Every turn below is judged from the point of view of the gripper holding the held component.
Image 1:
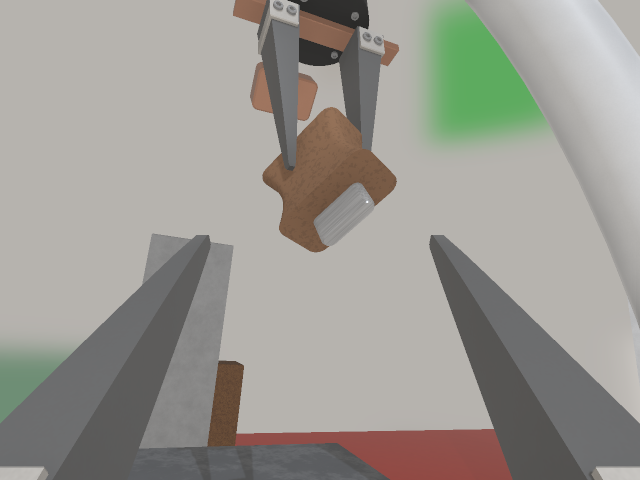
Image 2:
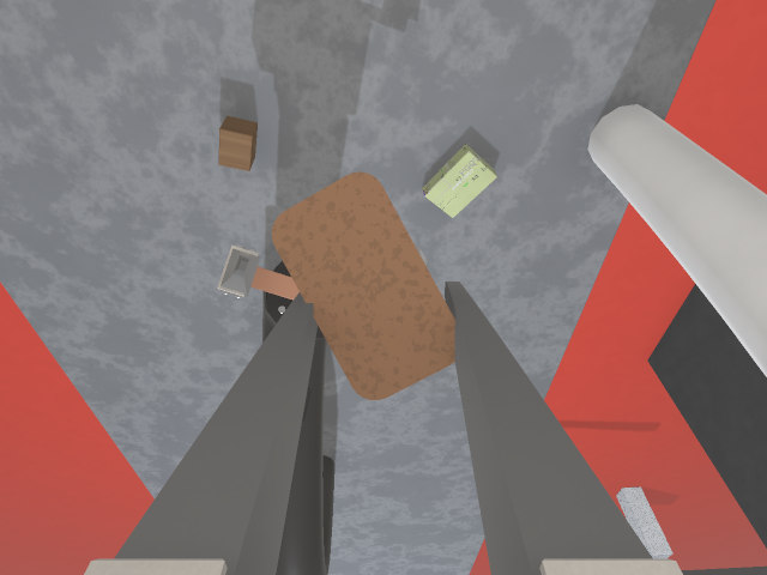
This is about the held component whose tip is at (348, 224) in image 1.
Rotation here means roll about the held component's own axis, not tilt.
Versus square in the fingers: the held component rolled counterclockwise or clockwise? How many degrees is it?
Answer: 29 degrees counterclockwise
